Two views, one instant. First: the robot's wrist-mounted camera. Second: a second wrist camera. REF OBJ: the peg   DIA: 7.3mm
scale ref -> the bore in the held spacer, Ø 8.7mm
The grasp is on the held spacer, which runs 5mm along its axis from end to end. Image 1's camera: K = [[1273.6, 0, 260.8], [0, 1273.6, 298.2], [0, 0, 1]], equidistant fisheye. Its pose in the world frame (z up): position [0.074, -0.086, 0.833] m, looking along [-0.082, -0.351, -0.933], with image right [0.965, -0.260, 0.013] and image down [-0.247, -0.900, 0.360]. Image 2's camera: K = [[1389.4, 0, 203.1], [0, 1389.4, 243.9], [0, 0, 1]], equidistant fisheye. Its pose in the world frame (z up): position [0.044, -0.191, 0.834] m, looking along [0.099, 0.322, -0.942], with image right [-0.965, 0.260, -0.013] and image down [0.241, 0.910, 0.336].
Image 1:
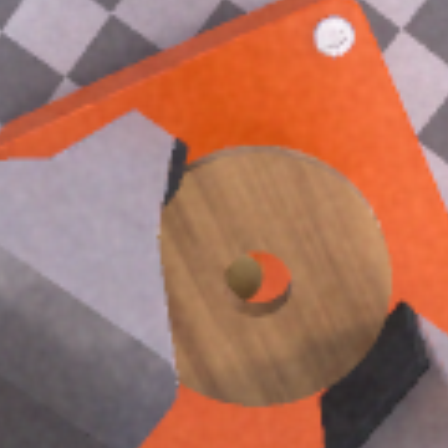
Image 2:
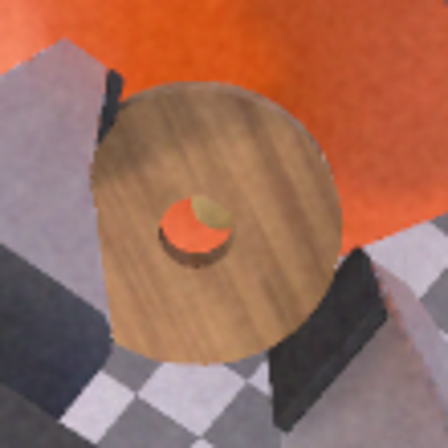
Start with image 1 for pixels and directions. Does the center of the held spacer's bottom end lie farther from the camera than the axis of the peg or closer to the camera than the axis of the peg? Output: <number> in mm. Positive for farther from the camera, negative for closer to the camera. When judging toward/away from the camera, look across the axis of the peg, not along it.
-1.5
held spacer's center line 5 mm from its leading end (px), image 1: (257, 284)
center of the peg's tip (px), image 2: (221, 201)
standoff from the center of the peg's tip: 1.9 mm
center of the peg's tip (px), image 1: (235, 277)
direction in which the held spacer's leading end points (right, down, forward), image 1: [0.00, -0.35, 0.94]
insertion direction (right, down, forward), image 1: [-0.01, -0.36, 0.93]
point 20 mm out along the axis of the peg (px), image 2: (221, 259)
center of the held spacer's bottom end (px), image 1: (257, 271)
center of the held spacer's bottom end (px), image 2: (196, 218)
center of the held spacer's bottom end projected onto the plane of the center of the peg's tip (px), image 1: (257, 266)
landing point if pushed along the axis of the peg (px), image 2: (197, 213)
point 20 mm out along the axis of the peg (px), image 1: (234, 336)
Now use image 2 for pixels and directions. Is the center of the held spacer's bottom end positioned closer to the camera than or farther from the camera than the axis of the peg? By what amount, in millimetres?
farther, 1.6 mm
